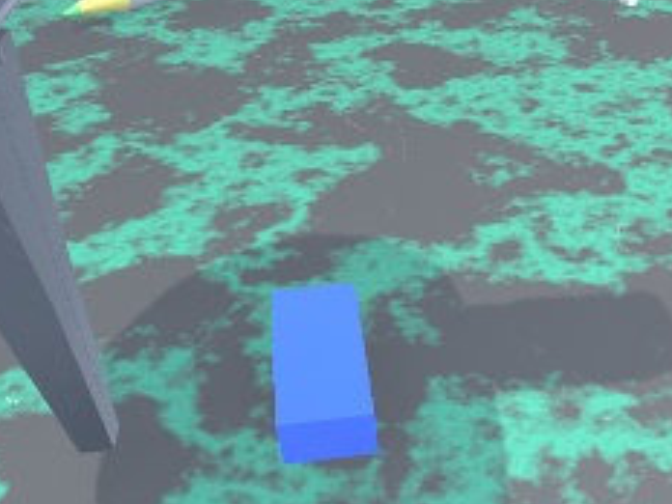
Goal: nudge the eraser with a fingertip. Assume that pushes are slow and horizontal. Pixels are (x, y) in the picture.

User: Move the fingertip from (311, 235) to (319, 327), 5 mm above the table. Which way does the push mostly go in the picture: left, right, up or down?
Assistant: down

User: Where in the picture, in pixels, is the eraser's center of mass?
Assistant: (321, 366)

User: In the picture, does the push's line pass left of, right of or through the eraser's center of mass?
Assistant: Through it

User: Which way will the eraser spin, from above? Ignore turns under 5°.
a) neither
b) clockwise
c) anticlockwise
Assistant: a
